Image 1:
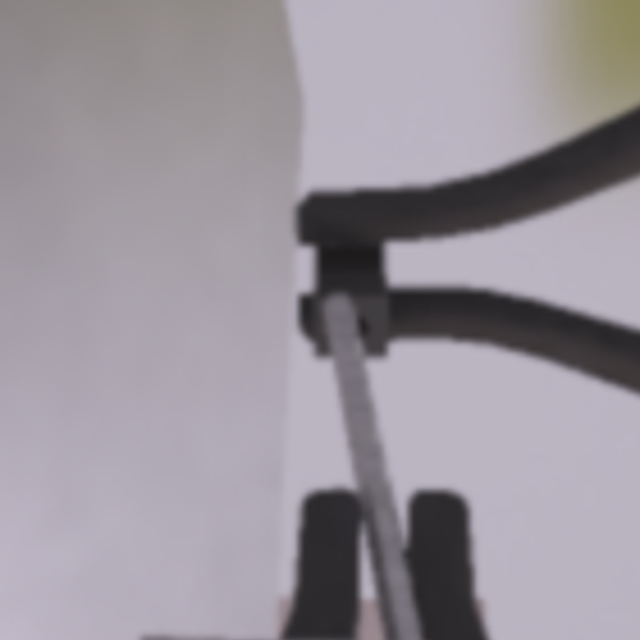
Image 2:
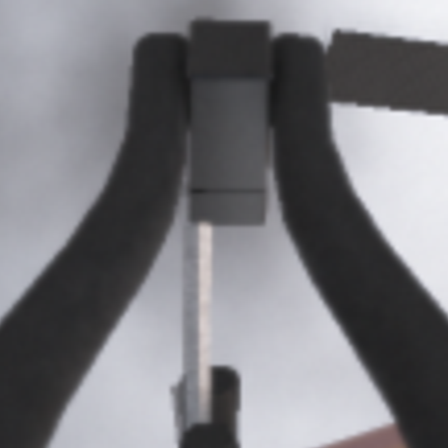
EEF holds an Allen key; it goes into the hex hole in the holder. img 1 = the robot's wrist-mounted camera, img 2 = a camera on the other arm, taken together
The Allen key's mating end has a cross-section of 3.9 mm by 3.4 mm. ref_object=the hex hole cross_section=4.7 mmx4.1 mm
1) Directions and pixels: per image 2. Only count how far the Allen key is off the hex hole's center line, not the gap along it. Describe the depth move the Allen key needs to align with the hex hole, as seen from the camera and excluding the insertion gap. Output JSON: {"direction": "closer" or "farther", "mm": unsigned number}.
{"direction": "closer", "mm": 1.7}

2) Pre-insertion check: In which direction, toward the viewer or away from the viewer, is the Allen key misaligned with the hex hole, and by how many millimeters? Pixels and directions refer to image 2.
Away from the viewer, 1.7 mm

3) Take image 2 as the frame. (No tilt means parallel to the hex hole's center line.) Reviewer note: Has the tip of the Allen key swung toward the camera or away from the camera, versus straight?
The tip has swung 5° away from the camera.

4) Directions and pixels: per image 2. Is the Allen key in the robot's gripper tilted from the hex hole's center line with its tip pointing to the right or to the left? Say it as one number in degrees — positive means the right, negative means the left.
0

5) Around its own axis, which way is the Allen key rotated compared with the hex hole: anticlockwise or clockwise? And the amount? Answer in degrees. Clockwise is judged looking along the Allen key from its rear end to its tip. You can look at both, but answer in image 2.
Hard to tell from this view: probably between 35 degrees clockwise and 0 degrees. A closer look or another angle would help.

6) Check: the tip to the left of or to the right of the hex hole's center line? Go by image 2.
Left
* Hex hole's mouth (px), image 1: [351, 328]
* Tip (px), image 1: [338, 305]
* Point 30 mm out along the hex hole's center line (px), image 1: [354, 460]
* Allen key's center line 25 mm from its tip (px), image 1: [358, 410]
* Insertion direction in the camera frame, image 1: [-0.04, -0.49, 0.87]
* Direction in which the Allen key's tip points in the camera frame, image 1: [-0.13, -0.48, 0.87]
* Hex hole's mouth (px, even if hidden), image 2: [227, 194]
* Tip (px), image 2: [196, 188]
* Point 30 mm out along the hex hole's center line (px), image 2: [225, 341]
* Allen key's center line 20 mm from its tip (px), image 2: [196, 299]
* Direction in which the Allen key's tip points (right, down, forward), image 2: [0.02, -0.85, -0.53]
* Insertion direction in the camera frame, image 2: [0.01, -0.80, -0.60]
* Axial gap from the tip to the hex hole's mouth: 0.07 cm
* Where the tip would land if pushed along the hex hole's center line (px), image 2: [196, 184]
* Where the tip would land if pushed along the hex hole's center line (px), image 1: [338, 302]
